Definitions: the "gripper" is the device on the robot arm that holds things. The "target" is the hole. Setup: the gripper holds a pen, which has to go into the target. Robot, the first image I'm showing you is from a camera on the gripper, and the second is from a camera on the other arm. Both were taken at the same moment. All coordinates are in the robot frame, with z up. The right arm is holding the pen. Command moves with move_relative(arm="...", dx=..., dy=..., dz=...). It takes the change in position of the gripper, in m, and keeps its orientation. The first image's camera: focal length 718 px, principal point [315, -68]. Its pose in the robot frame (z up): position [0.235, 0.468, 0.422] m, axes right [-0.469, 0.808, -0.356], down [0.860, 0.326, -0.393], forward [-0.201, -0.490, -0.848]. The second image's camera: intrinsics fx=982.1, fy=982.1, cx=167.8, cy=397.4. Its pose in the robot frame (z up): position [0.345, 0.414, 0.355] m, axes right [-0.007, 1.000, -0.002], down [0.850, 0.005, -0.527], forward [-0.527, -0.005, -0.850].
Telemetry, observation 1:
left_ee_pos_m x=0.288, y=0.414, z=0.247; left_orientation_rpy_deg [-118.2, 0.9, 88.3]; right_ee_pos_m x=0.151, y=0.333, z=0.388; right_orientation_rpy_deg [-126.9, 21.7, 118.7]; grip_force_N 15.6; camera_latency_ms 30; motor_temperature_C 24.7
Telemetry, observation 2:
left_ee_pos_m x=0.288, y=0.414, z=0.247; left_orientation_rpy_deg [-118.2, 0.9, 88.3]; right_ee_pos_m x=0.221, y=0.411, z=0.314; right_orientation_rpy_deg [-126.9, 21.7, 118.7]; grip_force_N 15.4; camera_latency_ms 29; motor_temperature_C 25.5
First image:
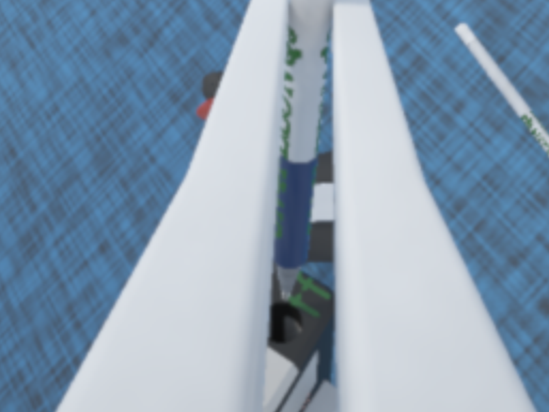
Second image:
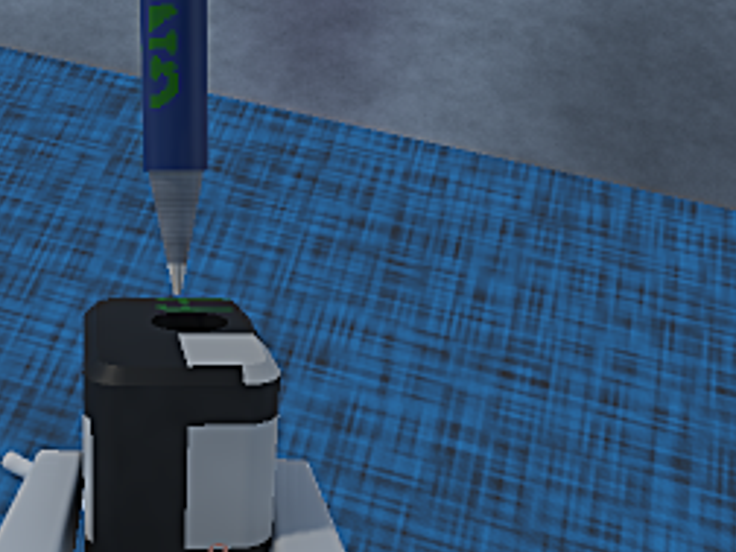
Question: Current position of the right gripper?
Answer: x=0.221, y=0.411, z=0.314
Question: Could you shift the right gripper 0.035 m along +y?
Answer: move_relative(arm="right", dx=0.000, dy=0.035, dz=0.000)
